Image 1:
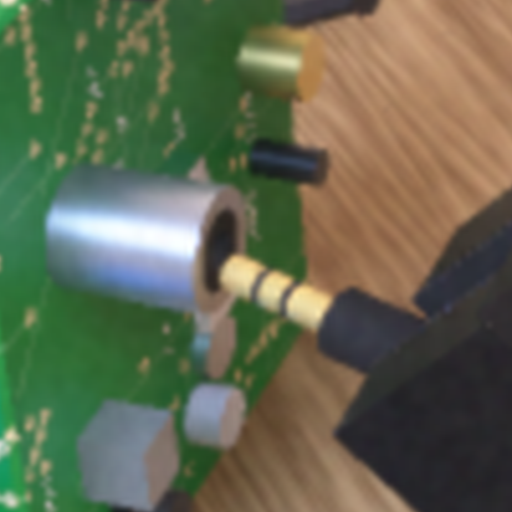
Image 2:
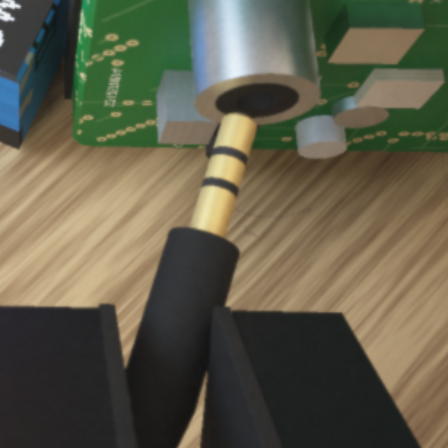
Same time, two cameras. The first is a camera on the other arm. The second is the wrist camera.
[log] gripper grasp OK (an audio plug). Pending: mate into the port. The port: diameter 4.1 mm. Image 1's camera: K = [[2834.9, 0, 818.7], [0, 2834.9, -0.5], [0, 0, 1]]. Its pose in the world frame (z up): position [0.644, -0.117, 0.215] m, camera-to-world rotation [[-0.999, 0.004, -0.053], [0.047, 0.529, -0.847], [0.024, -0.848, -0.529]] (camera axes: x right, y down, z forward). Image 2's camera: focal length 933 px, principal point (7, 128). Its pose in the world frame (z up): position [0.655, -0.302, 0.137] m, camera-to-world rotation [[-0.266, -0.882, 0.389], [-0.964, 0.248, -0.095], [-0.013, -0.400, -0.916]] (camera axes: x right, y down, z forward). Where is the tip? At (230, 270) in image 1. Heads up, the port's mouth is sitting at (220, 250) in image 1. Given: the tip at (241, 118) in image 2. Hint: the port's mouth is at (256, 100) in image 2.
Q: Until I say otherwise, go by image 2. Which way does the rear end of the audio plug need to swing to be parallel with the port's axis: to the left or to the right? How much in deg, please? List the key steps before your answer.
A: Tip at (241, 118)
30 mm back along its center line: (155, 404)
If it were straight, that would be at (266, 426)
The difference has a component of 107.8 px to the left
At about 11.42 px/mm, that's 107.8 / 11.42 = 9.4 mm
Its rear end leans asin(9.4 / 30) = 18° that way, so its tip points to the right
Answer: 18 degrees right
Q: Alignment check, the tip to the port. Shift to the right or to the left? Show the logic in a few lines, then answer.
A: Tip at (241, 118), port at (256, 100)
Gap along the axis ≈ 1.6 mm
Pushed straight in, it lands at (239, 104)
Its miss has a component of 17.2 px to the left
Scale that way ≈ 10.14 px/mm
Offset = 17.2 / 10.14 = 1.7 mm
Answer: right
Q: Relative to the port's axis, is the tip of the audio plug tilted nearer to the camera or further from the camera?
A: further
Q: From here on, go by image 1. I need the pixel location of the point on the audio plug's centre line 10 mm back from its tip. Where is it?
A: (309, 307)
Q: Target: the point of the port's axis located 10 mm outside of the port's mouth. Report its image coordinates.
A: (318, 268)
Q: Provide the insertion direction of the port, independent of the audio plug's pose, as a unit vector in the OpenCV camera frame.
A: [-0.97, -0.15, 0.19]
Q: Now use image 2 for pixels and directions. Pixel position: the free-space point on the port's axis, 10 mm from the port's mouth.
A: (265, 194)
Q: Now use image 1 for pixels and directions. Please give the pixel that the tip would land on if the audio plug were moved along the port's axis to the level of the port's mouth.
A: (214, 268)
